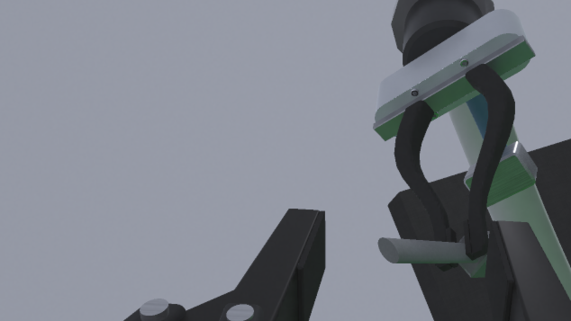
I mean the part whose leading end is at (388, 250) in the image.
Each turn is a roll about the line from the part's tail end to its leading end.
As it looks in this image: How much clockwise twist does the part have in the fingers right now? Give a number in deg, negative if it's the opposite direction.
-25.0

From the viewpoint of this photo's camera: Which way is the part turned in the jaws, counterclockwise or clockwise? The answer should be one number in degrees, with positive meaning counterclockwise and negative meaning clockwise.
25.0

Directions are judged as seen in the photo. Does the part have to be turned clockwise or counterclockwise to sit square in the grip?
clockwise

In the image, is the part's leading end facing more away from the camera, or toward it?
toward
